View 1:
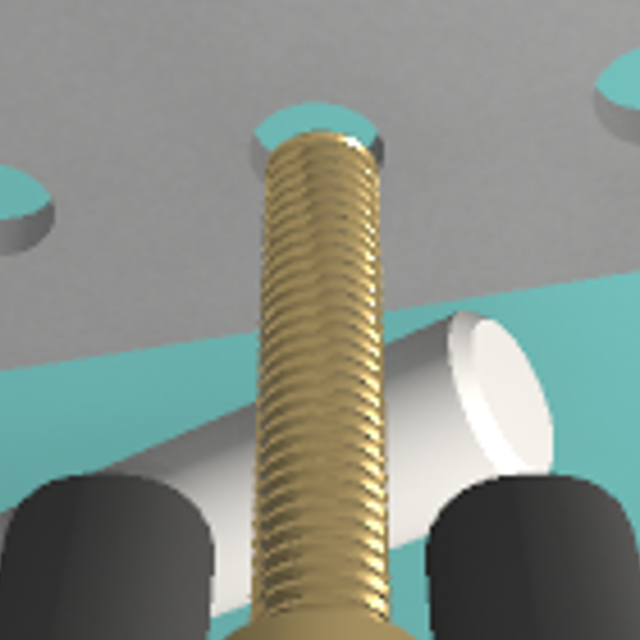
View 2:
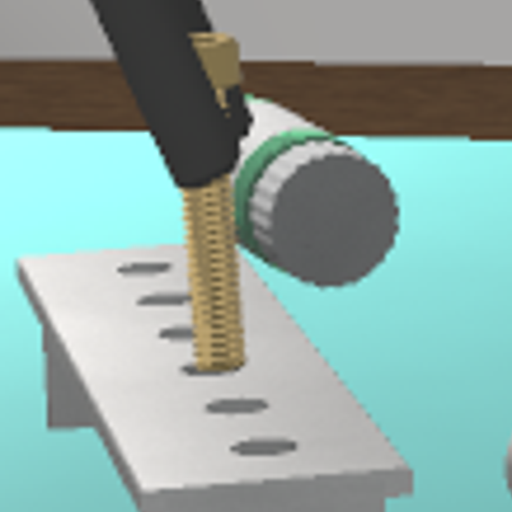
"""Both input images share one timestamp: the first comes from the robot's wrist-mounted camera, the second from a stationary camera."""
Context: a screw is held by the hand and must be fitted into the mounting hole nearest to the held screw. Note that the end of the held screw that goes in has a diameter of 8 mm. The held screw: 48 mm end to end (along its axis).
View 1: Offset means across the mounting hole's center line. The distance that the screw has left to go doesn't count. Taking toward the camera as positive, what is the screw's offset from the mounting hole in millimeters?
-1 mm
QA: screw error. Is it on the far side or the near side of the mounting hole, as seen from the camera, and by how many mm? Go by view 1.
Far side, 1 mm
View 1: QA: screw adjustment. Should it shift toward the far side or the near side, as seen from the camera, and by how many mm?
Near side, 1 mm
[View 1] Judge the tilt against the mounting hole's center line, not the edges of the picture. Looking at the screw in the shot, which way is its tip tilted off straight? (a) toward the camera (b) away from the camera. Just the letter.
b
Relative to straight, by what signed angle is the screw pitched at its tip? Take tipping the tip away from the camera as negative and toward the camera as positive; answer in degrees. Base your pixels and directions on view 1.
-2°
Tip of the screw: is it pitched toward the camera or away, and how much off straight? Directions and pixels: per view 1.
Away, 2°
